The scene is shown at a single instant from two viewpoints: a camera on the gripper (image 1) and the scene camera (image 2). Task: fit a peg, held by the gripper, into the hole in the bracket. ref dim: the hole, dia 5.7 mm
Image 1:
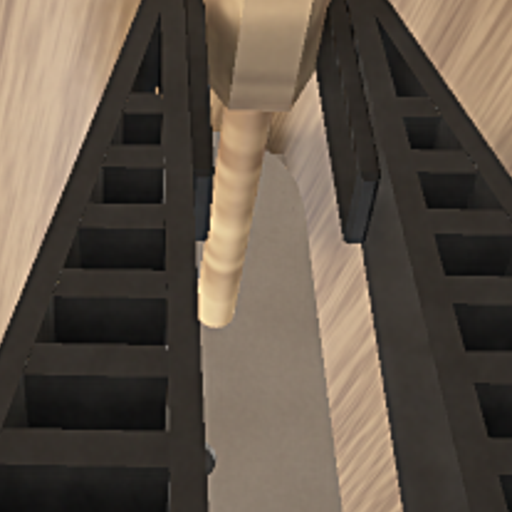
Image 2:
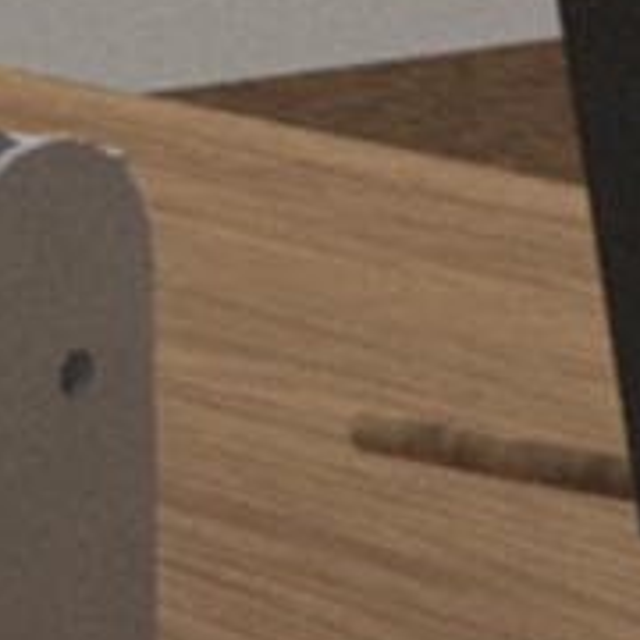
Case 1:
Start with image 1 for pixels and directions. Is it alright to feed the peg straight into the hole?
Yes. It's lined up and straight, so guide it straight in.

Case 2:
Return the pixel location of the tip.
(214, 310)

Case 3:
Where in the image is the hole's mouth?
(196, 458)

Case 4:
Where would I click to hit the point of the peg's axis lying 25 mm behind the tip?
(235, 187)

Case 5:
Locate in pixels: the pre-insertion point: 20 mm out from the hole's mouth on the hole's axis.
(203, 392)

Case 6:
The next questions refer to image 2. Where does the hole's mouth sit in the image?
(77, 374)

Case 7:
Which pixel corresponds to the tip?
(362, 429)

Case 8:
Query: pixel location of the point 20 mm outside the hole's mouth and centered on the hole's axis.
(215, 400)

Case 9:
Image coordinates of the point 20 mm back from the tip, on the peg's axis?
(512, 457)

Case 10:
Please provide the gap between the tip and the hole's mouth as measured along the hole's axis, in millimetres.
40.4

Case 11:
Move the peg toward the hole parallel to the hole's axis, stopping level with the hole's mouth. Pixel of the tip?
(75, 375)

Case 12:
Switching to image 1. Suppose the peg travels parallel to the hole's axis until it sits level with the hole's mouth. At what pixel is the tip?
(198, 457)

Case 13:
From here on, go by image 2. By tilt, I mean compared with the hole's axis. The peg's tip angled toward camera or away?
away

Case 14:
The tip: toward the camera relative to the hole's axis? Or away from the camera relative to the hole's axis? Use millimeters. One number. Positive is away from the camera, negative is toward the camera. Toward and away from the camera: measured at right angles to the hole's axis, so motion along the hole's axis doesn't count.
-0.2

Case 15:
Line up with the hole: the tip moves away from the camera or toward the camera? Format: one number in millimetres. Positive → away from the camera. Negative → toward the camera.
0.2
